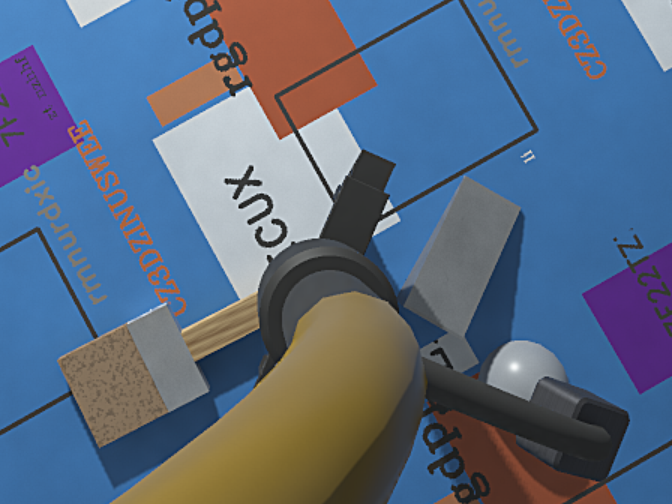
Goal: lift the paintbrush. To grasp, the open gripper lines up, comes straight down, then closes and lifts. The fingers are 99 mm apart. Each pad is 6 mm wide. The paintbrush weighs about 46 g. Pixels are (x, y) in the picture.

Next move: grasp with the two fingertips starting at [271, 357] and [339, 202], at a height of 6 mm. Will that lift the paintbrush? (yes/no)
no
